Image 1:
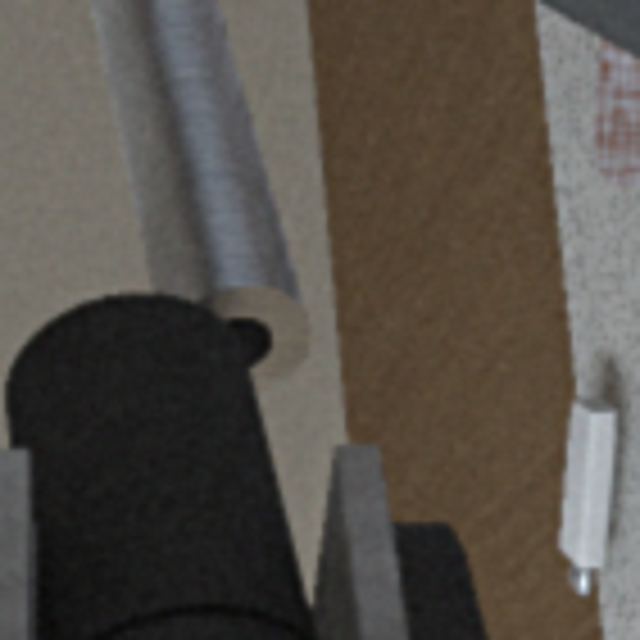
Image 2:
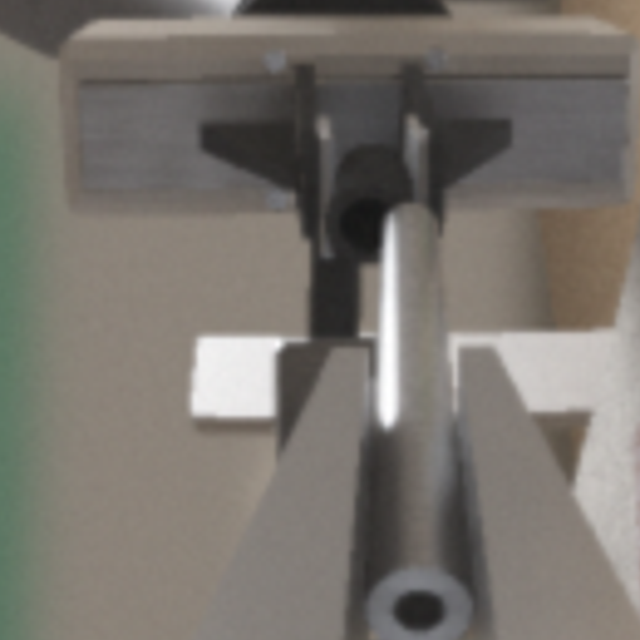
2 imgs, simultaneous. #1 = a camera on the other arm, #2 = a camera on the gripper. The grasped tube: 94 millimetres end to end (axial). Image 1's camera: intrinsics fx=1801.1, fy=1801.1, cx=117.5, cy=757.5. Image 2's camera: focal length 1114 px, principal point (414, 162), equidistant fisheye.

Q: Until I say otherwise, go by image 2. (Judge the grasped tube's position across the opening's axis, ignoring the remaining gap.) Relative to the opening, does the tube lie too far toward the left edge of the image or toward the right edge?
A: It lies too far toward the right edge.
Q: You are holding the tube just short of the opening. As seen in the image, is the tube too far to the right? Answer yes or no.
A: Yes
